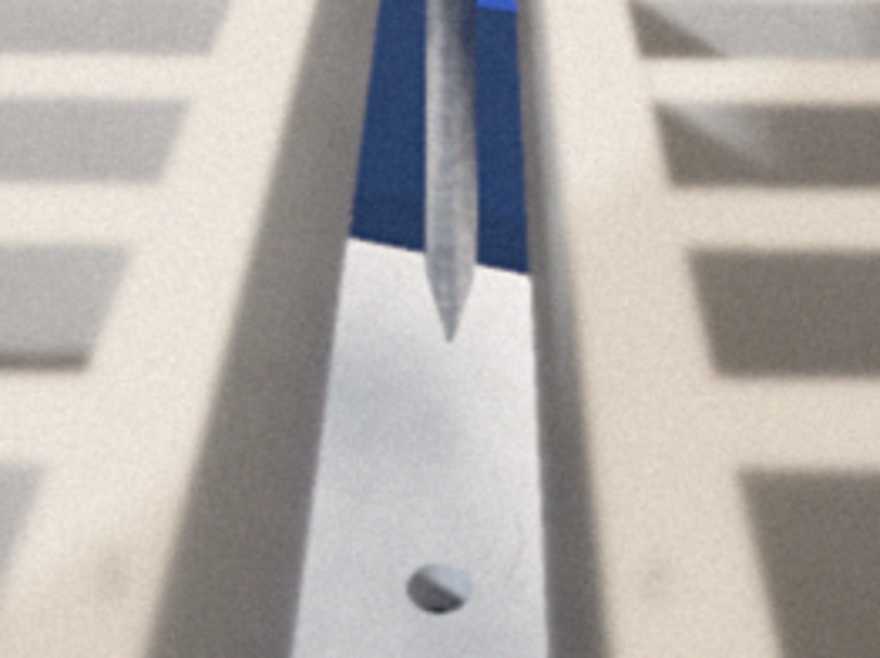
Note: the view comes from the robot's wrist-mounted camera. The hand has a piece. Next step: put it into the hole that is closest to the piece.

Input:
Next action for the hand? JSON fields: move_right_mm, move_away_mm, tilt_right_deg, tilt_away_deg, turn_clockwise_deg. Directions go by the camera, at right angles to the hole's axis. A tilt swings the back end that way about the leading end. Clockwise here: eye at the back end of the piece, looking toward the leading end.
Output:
{"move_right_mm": -0.3, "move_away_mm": -8.2, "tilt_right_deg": 1, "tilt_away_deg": -2, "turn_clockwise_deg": 0}
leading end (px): (450, 340)
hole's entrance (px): (438, 588)
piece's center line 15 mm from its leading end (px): (451, 149)
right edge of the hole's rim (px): (471, 589)
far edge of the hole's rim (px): (439, 563)
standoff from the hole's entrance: 13.7 mm
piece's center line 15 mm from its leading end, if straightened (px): (456, 152)
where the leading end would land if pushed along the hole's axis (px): (445, 502)
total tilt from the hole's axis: 2°
